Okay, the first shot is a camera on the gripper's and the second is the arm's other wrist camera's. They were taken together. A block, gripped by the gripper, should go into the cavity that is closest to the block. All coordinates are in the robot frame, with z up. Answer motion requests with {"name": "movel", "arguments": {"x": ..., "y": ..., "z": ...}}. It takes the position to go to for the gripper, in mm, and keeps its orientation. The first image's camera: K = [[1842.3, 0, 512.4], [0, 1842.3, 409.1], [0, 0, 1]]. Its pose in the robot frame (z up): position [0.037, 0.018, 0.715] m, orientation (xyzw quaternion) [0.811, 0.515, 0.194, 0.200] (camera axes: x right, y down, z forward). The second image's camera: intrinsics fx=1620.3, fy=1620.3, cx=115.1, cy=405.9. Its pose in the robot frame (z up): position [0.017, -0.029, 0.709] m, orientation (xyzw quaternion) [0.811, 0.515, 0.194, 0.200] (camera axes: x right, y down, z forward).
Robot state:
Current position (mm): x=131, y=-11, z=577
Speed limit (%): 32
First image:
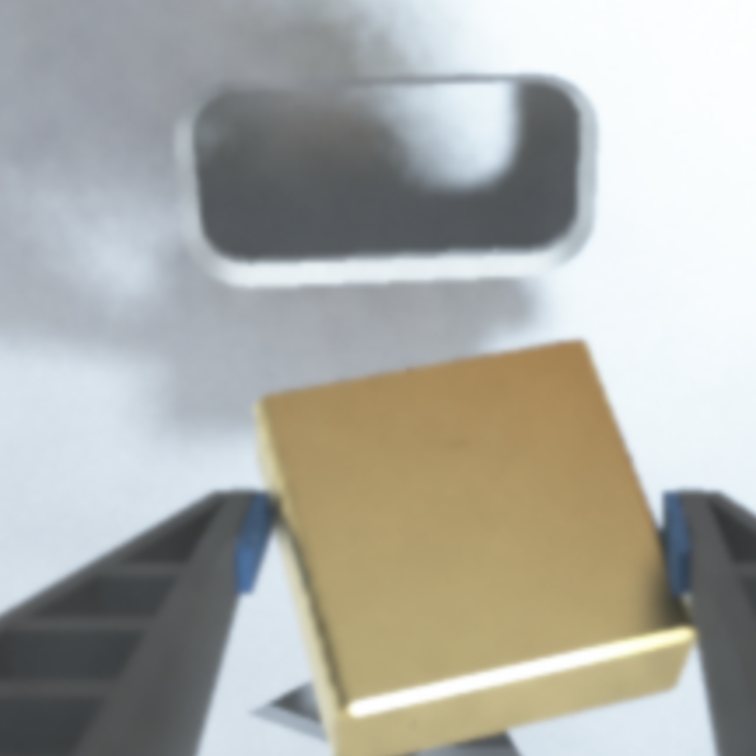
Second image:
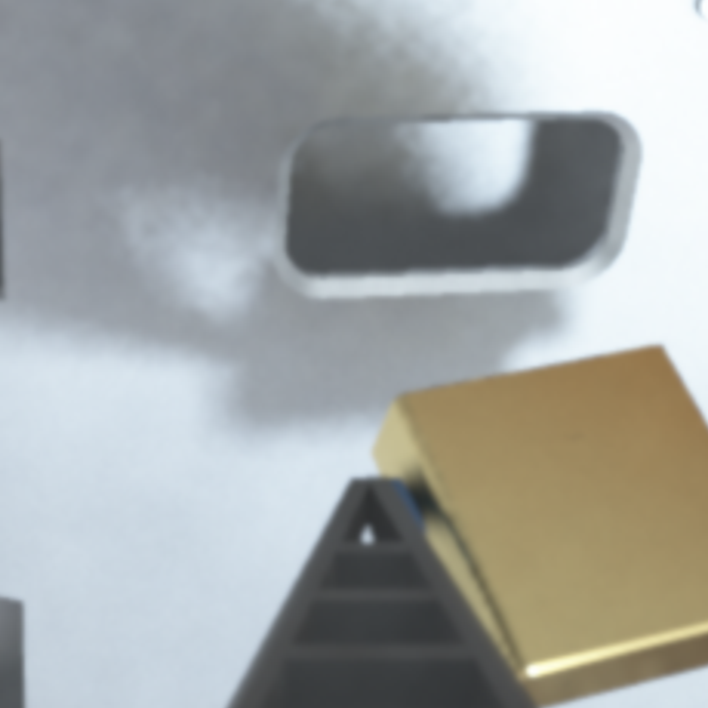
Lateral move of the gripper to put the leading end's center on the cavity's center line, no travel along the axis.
{"name": "movel", "arguments": {"x": 119, "y": -7, "z": 577}}
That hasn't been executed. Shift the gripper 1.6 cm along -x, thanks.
{"name": "movel", "arguments": {"x": 115, "y": -11, "z": 577}}
